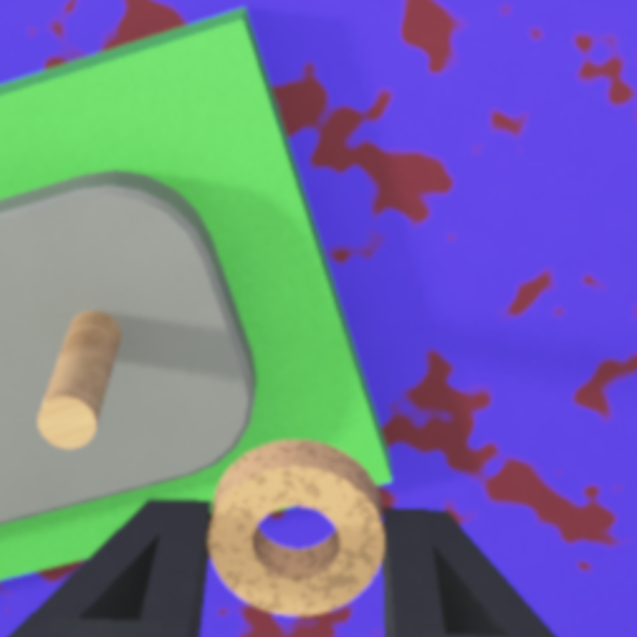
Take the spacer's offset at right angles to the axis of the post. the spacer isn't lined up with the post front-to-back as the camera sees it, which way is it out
forward, toward the camera
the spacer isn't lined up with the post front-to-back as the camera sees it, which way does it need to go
back, away from the camera
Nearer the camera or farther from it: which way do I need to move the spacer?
Farther from it.
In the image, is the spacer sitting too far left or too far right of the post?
Right
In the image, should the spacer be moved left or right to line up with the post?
Left
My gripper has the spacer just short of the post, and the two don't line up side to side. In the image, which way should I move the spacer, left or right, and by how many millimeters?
Left, 22.8 mm
